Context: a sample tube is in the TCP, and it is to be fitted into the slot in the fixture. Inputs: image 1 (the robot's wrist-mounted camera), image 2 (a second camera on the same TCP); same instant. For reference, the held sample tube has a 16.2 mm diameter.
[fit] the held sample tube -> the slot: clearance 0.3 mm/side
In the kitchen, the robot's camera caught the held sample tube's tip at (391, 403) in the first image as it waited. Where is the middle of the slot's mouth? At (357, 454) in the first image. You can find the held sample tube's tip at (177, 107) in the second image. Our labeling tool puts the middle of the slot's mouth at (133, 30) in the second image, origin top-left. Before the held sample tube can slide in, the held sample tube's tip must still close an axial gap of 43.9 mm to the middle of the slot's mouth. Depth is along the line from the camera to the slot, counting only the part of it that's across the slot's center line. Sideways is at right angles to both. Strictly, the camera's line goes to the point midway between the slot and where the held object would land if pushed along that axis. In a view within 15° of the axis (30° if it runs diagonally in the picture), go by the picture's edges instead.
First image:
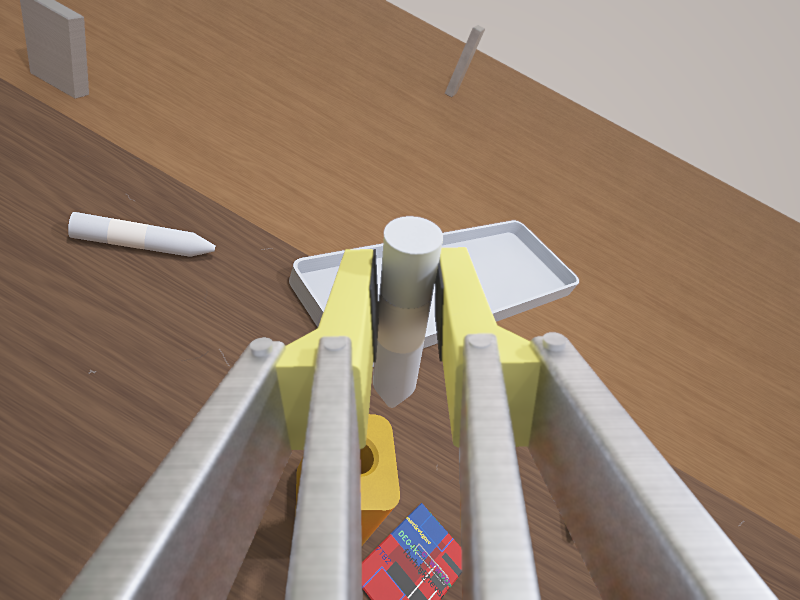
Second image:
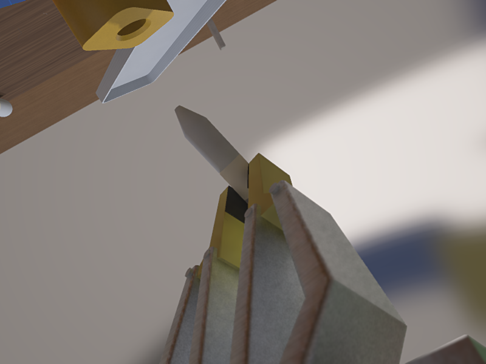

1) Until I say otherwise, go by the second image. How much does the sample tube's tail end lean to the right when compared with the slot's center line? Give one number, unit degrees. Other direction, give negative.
13
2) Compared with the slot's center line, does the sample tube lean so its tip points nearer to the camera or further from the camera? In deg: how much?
Further, 8°
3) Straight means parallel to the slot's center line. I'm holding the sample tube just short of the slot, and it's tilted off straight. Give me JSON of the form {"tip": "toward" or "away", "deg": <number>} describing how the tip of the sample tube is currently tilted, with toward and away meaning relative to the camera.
{"tip": "away", "deg": 8}
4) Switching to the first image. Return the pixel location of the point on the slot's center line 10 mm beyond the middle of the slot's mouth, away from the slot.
(364, 444)
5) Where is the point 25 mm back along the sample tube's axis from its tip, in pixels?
(396, 364)
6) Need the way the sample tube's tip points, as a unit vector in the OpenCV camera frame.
[-0.08, 0.70, 0.71]
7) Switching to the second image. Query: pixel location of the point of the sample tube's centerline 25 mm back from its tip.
(208, 141)
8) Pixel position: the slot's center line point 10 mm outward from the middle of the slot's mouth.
(144, 48)
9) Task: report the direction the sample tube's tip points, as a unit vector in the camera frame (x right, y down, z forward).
[-0.68, -0.73, -0.10]
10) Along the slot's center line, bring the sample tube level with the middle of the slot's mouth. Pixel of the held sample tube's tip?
(132, 30)
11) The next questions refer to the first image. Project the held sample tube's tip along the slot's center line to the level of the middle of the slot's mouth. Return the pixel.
(359, 455)
